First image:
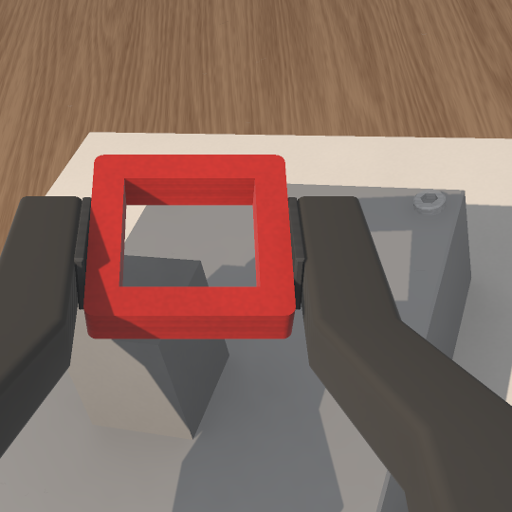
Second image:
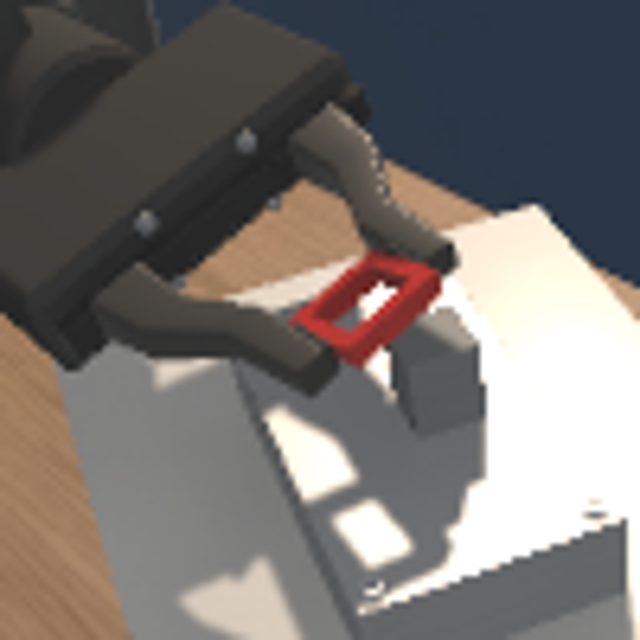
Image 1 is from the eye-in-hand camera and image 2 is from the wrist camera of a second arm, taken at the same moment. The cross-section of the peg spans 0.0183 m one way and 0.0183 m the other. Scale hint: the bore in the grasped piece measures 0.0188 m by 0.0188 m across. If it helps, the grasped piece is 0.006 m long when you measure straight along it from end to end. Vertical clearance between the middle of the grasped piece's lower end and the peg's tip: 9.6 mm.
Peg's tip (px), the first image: x=126, y=296
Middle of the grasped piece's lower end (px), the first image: x=189, y=256
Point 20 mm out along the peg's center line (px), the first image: x=88, y=195
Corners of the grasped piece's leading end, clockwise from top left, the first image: x=97, y=182, x=281, y=182, x=292, y=340, x=86, y=340
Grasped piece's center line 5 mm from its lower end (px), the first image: x=189, y=235
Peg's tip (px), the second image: x=430, y=334
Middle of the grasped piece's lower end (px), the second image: x=371, y=317
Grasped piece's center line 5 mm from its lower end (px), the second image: x=361, y=301
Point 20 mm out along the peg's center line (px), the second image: x=420, y=263
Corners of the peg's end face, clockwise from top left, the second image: x=381, y=325, x=452, y=303, x=480, y=343, x=406, y=367
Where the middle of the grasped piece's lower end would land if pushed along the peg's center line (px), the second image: x=377, y=351
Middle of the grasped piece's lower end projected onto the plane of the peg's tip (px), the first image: x=204, y=304

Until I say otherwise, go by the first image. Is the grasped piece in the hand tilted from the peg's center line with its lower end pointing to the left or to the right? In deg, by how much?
9° left

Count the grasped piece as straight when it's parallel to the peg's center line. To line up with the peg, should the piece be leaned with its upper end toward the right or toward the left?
Its upper end should be leaned toward the left.

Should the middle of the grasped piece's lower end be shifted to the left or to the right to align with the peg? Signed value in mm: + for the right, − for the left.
-11

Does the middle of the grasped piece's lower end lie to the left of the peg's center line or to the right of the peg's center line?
Right

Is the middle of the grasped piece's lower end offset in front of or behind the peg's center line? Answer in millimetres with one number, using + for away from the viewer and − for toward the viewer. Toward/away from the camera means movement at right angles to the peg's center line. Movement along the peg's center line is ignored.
-8

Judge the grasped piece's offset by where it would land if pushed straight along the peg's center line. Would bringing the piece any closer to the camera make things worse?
Yes

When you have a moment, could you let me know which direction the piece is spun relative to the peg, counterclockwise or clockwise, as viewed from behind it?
Counterclockwise

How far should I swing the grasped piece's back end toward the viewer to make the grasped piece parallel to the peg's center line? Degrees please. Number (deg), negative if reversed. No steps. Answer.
-17

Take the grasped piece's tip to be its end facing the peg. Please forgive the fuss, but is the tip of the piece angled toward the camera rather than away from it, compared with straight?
No

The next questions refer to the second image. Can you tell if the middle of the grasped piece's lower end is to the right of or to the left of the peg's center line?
Left

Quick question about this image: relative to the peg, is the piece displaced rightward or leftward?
It's displaced leftward.

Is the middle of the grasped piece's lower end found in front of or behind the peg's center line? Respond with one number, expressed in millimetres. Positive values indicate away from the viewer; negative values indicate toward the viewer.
-3
